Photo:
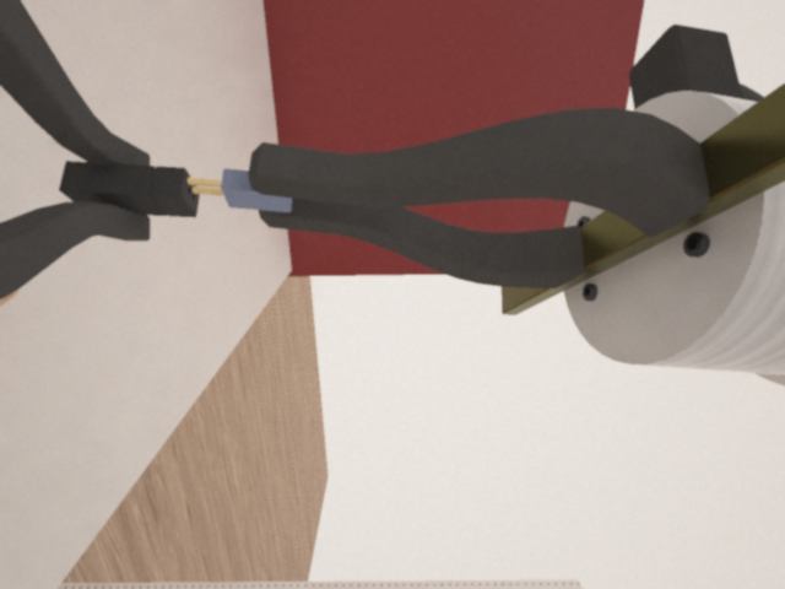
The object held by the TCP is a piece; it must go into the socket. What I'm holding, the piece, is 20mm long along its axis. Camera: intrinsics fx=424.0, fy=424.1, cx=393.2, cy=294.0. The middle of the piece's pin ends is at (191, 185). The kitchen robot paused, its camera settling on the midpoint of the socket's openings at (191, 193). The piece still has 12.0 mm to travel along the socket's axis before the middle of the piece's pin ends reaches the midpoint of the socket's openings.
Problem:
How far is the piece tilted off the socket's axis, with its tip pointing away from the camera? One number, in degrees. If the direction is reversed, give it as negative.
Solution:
-3

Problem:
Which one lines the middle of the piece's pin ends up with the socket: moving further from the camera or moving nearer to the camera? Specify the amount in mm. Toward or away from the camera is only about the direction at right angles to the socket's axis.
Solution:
34 mm further

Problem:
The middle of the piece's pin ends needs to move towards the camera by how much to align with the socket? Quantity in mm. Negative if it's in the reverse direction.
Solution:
-34

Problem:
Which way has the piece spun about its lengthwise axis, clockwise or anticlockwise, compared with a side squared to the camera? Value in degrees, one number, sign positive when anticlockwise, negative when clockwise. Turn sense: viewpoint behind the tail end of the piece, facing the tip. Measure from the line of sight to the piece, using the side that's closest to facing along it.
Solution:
-28
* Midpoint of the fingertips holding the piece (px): (256, 188)
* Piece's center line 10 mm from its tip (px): (242, 190)
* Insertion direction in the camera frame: [-0.99, -0.03, -0.10]
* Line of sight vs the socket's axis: 71°
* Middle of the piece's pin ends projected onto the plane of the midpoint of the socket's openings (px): (128, 182)
